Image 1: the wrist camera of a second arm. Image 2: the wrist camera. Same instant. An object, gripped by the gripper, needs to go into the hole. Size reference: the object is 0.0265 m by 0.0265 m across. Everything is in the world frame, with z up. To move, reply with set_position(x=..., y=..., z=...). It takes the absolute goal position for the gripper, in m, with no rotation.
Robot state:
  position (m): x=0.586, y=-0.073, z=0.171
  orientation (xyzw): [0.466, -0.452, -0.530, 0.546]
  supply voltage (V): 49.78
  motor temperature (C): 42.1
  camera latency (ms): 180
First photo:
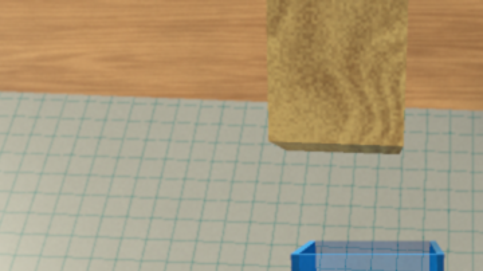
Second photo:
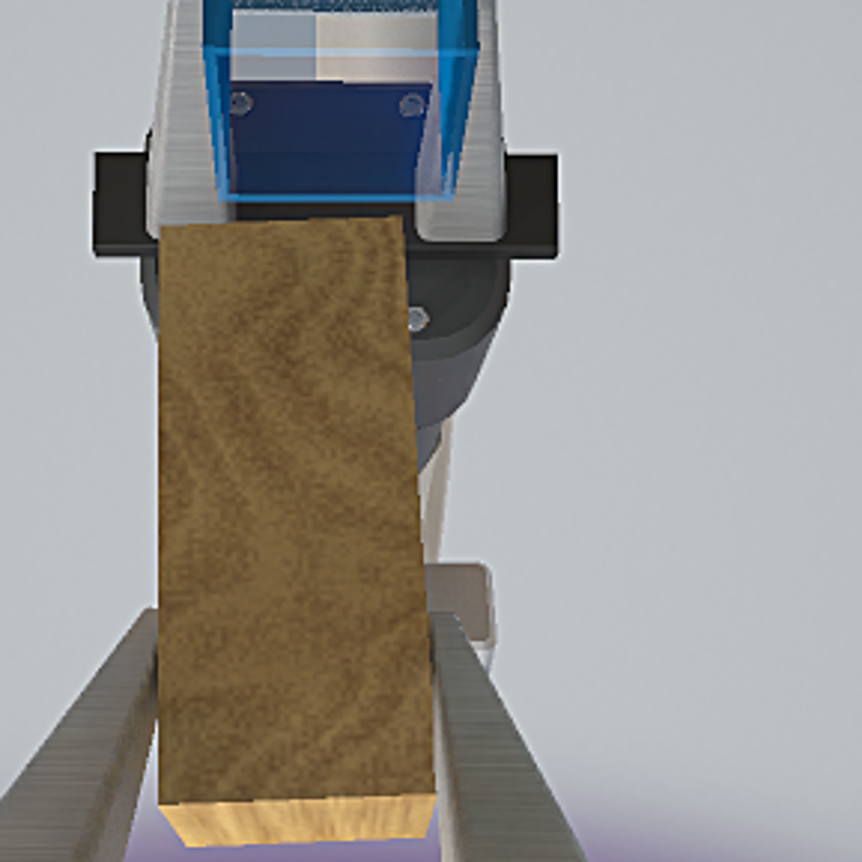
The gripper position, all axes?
x=0.586, y=-0.073, z=0.171
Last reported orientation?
[0.466, -0.452, -0.530, 0.546]
